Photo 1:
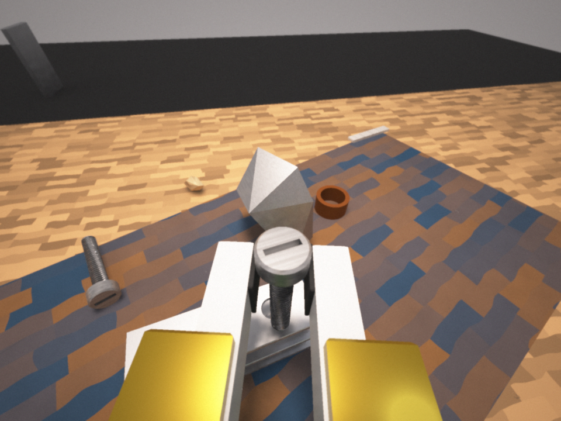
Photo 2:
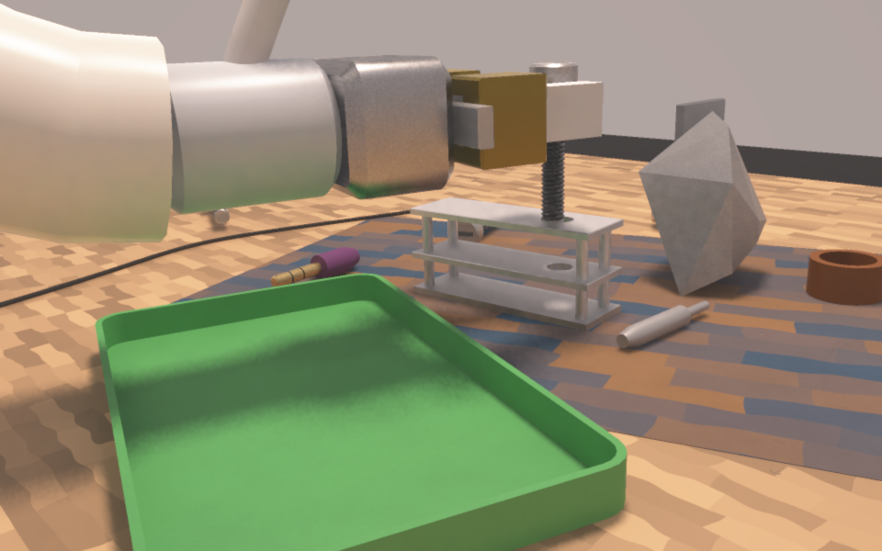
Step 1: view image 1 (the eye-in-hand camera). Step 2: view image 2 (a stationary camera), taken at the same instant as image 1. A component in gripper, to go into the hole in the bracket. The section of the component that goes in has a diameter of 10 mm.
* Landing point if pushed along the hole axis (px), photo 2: [552, 223]
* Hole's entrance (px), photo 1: [271, 307]
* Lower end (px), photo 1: [280, 321]
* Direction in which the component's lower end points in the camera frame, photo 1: [-0.01, 0.70, 0.71]
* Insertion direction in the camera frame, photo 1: [-0.01, 0.70, 0.71]
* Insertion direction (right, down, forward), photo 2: [0.04, 0.96, 0.29]
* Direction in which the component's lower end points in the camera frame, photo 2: [0.04, 0.96, 0.29]
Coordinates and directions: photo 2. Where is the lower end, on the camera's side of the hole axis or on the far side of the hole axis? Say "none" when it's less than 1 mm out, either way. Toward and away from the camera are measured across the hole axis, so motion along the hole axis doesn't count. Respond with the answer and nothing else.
Camera's side
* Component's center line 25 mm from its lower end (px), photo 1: [280, 299]
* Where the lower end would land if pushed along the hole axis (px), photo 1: [280, 322]
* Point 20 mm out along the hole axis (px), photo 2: [560, 172]
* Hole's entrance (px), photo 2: [560, 219]
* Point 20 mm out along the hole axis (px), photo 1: [271, 290]
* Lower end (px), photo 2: [552, 220]
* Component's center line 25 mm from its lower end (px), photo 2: [553, 160]
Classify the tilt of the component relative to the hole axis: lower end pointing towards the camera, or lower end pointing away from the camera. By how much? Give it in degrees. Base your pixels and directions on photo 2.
0 degrees
